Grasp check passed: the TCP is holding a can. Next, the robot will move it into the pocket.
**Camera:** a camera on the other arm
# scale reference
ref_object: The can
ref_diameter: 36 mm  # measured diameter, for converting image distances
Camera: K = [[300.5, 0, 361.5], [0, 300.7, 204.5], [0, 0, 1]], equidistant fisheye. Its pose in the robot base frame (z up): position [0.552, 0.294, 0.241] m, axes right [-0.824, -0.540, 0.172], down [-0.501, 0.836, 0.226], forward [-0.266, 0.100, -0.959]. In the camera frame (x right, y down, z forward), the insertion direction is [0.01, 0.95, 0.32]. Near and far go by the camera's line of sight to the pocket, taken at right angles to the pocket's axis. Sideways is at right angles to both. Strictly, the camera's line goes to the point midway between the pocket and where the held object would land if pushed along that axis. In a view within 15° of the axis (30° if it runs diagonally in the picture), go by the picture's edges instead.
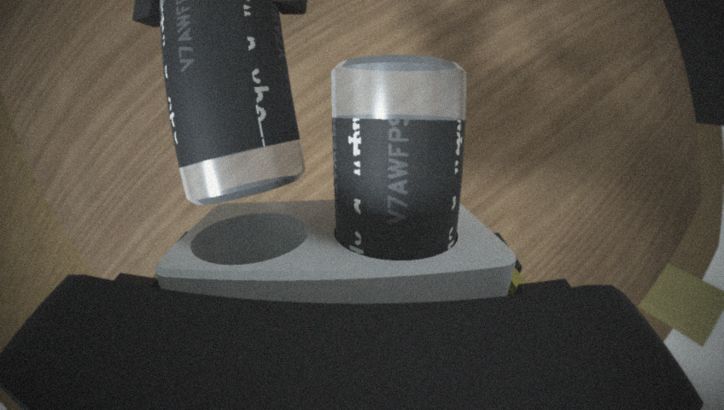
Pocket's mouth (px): (249,234)
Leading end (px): (247,188)
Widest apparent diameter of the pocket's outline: 119 px
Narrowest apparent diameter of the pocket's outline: 49 px
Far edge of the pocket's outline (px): (246,214)
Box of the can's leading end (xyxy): [195, 175, 300, 205]
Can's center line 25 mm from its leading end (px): (230,104)
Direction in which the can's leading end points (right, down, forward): [0.17, 0.96, 0.24]
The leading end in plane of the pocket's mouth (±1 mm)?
No
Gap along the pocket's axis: 14 mm
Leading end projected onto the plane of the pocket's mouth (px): (253,233)
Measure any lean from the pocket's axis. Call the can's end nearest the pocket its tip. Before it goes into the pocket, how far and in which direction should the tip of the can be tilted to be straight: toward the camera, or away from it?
8° away from the camera
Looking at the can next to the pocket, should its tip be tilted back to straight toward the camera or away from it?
Its tip should be tilted back away from the camera.
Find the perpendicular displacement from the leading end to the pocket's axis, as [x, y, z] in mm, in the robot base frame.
[1.1, 0.8, 0.5]
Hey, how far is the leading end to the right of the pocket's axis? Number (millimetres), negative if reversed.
1
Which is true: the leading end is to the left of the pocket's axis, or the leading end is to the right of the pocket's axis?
Right
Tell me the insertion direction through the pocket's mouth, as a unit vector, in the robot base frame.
[-0.57, 0.82, -0.10]
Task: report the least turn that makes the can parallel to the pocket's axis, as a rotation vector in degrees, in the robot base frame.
[-5, -4, -8]
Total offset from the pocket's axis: 1 mm
